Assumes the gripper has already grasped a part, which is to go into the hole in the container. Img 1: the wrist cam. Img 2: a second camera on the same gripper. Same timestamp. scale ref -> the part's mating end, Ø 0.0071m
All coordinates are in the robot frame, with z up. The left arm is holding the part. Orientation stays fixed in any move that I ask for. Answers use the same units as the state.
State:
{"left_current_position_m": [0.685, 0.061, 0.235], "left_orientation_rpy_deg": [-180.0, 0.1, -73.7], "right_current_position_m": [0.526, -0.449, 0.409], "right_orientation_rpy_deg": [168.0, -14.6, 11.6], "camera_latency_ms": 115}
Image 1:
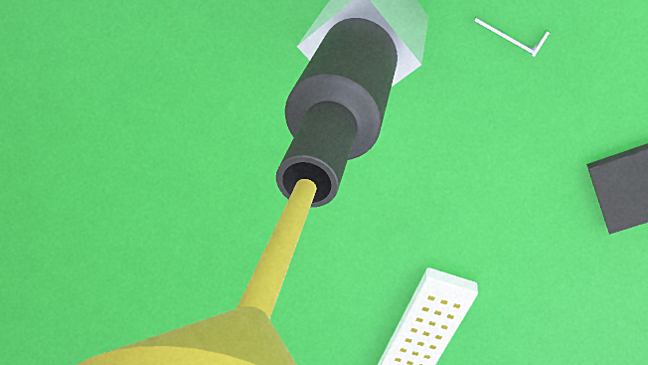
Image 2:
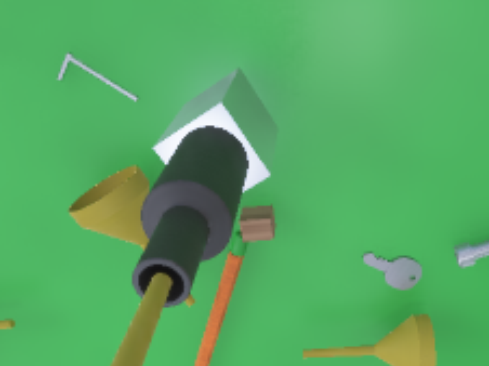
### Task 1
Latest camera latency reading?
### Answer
115 ms
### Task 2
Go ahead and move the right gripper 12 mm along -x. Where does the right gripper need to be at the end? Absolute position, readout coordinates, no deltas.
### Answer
[0.514, -0.449, 0.409]
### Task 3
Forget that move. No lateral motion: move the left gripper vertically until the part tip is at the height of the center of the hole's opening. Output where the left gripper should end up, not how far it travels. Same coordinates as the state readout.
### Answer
[0.685, 0.061, 0.235]
